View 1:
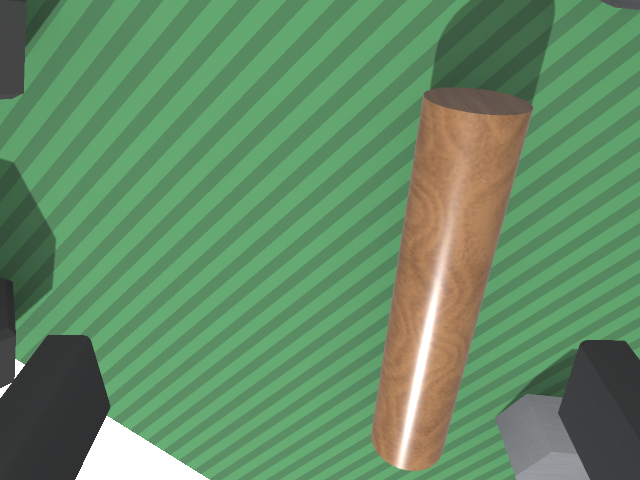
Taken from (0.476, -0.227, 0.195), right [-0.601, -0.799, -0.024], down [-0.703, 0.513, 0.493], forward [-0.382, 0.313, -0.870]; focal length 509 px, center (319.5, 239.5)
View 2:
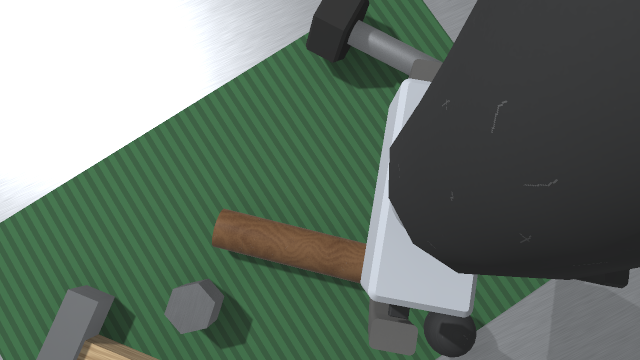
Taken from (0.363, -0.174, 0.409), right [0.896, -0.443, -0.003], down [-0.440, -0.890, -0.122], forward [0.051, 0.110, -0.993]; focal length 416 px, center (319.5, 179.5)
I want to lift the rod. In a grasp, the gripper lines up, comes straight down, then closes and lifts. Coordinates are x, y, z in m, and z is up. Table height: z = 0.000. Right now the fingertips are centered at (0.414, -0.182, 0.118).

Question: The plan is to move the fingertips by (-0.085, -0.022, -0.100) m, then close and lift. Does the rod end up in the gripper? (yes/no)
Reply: yes

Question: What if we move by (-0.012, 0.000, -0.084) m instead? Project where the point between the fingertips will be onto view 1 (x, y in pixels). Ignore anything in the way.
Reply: (351, 225)

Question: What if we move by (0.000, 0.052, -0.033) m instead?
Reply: (190, 370)
